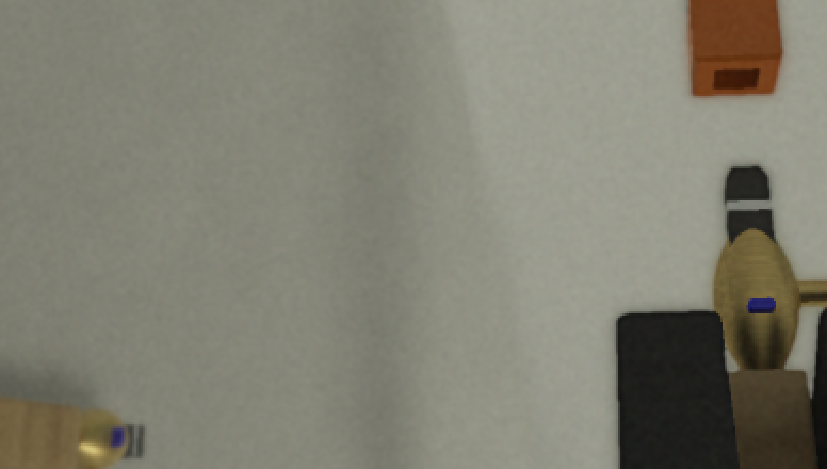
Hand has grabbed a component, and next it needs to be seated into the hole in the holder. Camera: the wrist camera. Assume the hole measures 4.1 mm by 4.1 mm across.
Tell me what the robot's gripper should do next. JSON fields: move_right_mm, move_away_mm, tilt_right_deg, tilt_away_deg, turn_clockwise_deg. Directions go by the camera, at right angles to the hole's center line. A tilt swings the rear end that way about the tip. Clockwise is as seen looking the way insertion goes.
{"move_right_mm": 0.0, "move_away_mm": 0.0, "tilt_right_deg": 0, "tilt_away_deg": 0, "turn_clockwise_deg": 0}

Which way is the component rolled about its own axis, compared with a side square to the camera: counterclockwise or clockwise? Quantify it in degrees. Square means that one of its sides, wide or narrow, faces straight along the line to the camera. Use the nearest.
Clockwise, 6°
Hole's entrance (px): (736, 79)
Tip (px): (744, 170)
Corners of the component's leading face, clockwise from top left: (730, 165), (760, 164), (757, 175), (728, 176)
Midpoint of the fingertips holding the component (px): (764, 402)
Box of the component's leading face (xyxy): [728, 164, 760, 176]
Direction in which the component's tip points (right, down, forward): [-0.02, -0.86, 0.51]
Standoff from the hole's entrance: 9.0 mm
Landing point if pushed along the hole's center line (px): (736, 79)
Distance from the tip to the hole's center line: 0.0 mm
